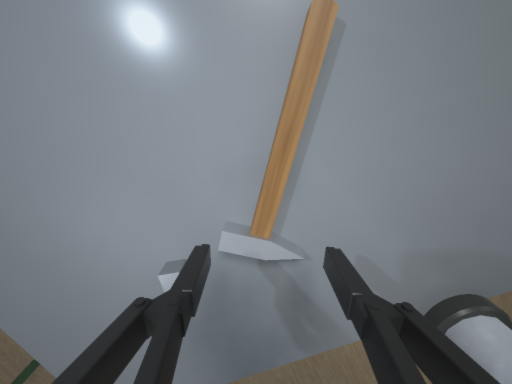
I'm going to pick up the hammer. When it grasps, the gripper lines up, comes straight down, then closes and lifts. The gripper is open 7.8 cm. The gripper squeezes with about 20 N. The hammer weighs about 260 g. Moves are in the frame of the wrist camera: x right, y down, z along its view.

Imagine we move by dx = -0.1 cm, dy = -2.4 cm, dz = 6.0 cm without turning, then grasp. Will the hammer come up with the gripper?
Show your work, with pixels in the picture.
Open fingertips: [223, 211] and [303, 213]
Their height above the table: 0.6 cm
Way in: clear.
The fingers overlap it by 1.0 cm from their tips.
Width at the pads: 2.2 cm
Once gripped, the pads press on it head-on.
Weight: about 260 g
Center of mass: [258, 229], 1.7 cm horizontally from the middle of where it's gripped
The pads can hold that.
Answer: Yes
